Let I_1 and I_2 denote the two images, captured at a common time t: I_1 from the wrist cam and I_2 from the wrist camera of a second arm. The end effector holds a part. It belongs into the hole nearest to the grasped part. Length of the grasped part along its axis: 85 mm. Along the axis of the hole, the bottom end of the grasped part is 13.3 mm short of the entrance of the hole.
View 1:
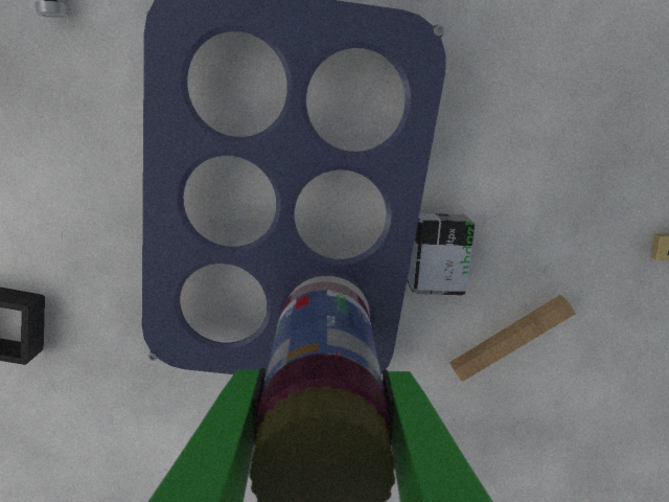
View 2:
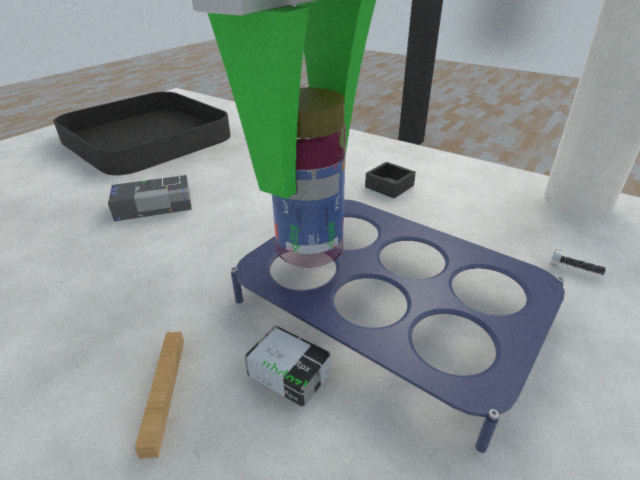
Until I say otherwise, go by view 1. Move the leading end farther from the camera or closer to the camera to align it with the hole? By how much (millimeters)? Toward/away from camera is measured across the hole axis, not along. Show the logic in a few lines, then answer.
View 1: leading end at (324, 321), hole at (326, 317)
View 2: leading end at (309, 249), hole at (303, 265)
Let g be the gap along the axis, d the offset away from view 1's camera, and s the offset to the right in view 1
s ≈ -1.0 mm
In view 1 it looks 1.8 mm out along the axis: 0.44 g + 0.9 d = 1.8
In view 2 it looks 9.3 mm out along the axis: 0.78 g + 0.36 d - 0.51 s = 9.3
Solving: g = 13.4 mm, d = -4.5 mm
So: farther, 4.5 mm
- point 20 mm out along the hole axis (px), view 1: (326, 338)
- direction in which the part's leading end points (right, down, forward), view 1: [-0.01, -0.29, 0.96]
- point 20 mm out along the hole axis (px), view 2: (301, 238)
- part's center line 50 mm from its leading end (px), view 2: (307, 169)
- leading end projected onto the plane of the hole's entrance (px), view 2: (310, 267)
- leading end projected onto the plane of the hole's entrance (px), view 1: (324, 308)

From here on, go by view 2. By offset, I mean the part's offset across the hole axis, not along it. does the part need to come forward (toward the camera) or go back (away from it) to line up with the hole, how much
back, 1.7 mm

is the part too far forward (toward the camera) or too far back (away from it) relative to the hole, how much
too far forward, 1.7 mm
